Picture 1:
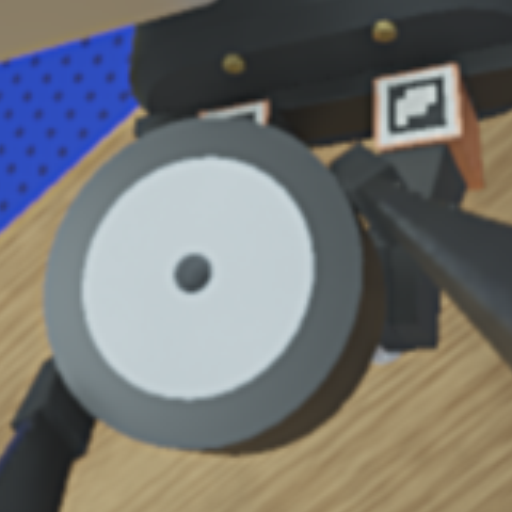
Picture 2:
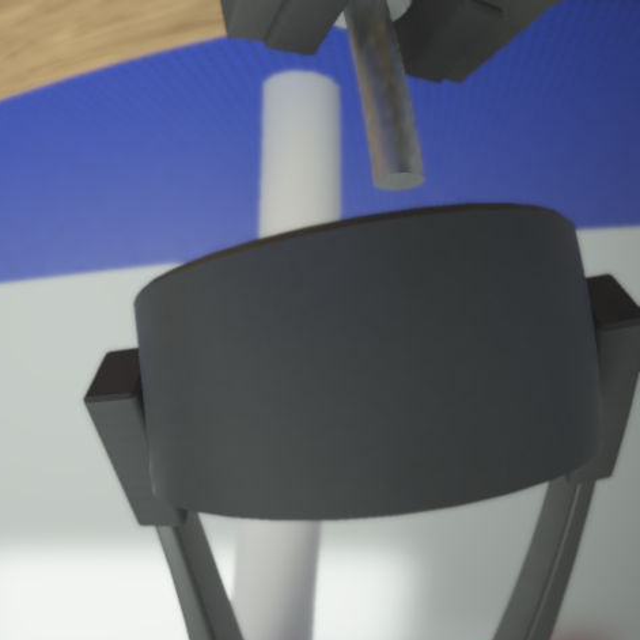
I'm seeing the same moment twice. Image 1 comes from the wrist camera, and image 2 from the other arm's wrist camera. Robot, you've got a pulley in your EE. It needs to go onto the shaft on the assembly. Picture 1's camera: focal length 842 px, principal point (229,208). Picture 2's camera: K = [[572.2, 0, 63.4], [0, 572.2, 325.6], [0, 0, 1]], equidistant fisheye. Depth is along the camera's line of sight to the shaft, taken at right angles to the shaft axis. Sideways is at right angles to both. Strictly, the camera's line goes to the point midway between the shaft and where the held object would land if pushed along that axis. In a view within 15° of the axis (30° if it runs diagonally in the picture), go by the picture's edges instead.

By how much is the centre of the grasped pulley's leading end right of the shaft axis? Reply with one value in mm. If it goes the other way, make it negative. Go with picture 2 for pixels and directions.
-6.1

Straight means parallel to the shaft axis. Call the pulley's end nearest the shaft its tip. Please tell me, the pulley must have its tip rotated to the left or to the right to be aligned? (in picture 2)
To the right.
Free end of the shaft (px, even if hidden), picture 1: (288,293)
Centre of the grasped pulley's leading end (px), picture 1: (237,302)
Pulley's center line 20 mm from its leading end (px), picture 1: (194,274)
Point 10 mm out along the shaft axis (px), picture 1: (267,283)
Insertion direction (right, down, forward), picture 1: [0.43, 0.25, 0.87]
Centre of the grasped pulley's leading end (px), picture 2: (355,271)
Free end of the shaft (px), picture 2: (399,181)
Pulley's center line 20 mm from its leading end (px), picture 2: (377,452)
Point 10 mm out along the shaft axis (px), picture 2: (408,268)
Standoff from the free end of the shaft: 10.1 mm
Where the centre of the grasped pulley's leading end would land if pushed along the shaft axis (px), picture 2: (348,184)
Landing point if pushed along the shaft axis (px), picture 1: (261,311)
